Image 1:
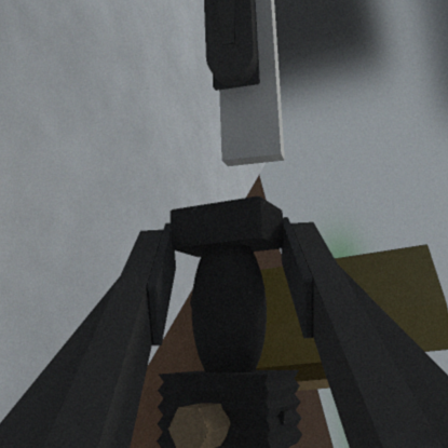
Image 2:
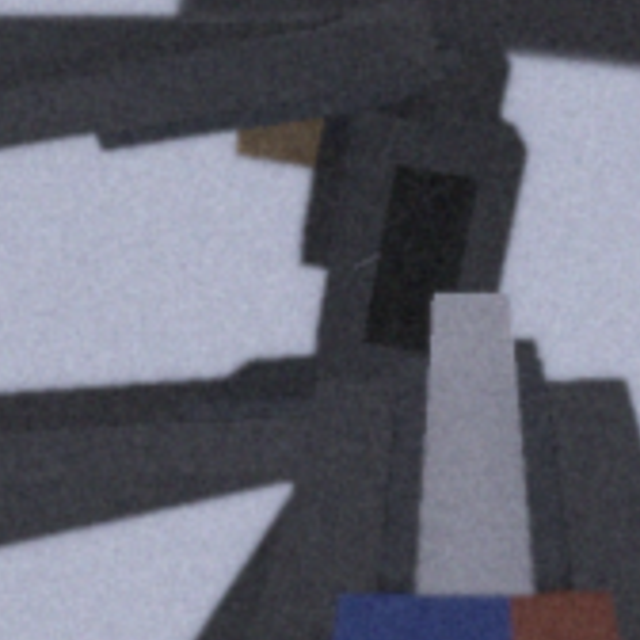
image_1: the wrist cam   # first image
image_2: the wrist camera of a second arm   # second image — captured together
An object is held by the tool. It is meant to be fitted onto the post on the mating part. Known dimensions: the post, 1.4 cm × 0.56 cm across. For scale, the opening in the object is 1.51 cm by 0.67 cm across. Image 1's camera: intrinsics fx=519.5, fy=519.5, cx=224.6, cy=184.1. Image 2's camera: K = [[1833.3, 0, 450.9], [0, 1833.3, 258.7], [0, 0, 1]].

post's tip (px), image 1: [253, 160]
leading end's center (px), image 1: [226, 209]
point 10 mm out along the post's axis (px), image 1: [255, 201]
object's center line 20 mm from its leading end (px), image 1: [228, 300]
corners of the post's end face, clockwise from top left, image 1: [221, 160], [281, 153], [284, 160], [227, 166]
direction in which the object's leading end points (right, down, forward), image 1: [-0.02, -0.95, 0.31]
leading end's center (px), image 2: [419, 261]
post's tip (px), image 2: [472, 382]
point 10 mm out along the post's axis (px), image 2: [472, 339]
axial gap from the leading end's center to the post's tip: 12.1 mm
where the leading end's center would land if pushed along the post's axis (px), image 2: [416, 306]
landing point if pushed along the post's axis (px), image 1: [224, 158]
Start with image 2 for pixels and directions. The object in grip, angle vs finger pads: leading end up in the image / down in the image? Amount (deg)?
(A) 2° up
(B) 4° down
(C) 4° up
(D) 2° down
D
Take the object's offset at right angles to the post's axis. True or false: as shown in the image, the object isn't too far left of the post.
False
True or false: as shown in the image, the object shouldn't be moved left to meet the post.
True
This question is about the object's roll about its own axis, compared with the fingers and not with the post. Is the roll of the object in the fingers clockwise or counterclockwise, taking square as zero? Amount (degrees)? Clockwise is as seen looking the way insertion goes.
26° counterclockwise
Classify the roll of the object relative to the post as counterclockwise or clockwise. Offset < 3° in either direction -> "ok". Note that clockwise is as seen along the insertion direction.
counterclockwise
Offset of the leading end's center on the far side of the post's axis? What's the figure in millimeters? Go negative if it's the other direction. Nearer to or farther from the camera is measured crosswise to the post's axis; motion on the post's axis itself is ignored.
-5.8
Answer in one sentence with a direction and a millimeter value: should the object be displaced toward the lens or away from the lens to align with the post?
It should be displaced 5.8 mm away from the lens.
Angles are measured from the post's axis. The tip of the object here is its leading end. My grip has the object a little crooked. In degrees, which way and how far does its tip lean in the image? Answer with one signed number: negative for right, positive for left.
-4°
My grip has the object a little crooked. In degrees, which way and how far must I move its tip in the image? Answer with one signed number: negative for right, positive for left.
4°
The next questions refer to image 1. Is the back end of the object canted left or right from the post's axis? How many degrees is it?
1° left
